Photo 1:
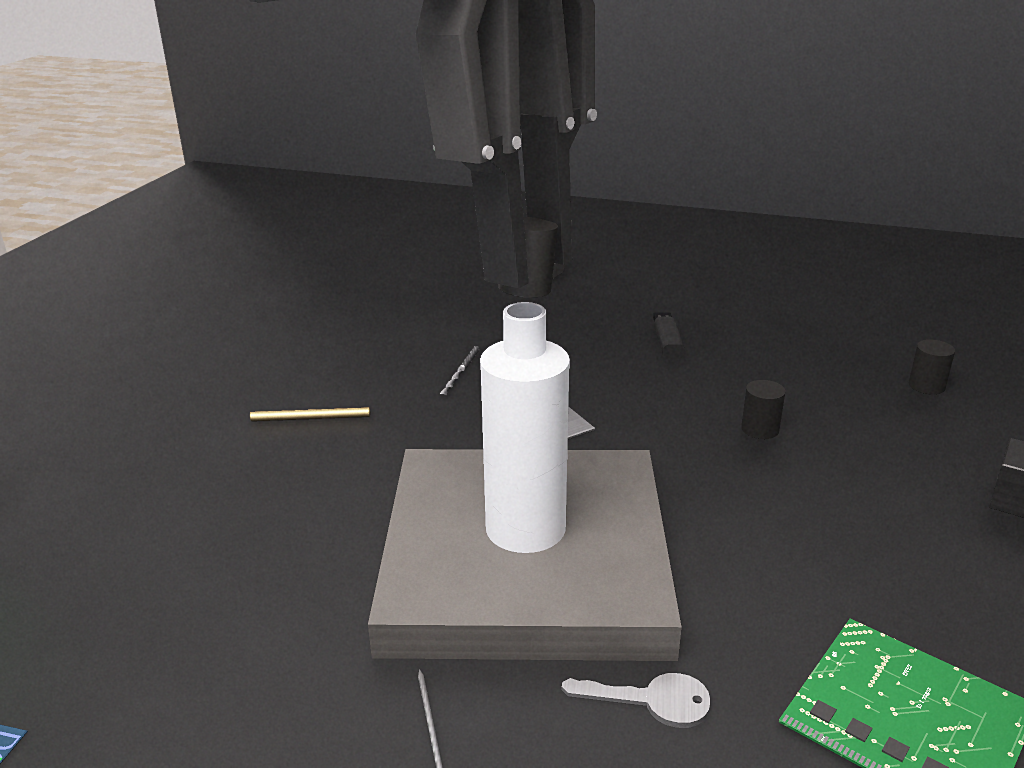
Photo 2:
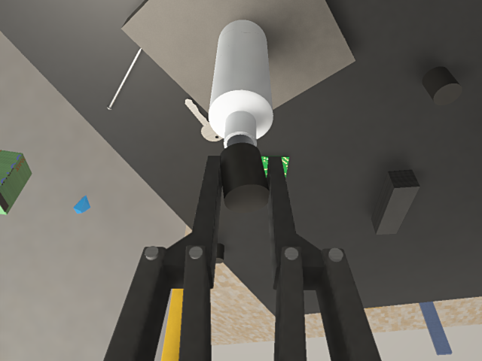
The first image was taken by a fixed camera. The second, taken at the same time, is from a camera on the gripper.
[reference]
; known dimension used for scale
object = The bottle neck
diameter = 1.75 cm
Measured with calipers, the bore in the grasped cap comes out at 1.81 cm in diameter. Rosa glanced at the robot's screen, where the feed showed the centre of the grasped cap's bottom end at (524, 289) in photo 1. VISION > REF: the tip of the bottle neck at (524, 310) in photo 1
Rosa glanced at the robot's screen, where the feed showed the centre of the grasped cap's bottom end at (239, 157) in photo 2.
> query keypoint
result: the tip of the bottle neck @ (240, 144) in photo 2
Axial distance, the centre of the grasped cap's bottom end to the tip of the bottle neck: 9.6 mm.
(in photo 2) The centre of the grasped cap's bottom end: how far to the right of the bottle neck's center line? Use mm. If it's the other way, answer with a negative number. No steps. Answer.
0.0
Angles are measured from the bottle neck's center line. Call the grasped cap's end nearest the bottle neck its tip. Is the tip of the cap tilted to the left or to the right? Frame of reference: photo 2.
The tip is tilted to the left.
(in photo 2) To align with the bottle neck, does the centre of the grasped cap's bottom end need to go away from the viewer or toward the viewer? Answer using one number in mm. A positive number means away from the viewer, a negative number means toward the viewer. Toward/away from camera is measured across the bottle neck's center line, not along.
0.0
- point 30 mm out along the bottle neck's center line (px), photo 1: (524, 241)
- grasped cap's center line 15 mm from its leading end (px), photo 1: (527, 252)
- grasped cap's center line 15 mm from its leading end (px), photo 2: (244, 180)
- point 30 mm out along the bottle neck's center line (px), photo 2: (239, 188)
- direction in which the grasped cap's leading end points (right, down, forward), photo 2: [-0.13, -0.76, 0.63]
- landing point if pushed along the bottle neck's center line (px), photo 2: (240, 144)
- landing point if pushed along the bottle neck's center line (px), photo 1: (524, 310)
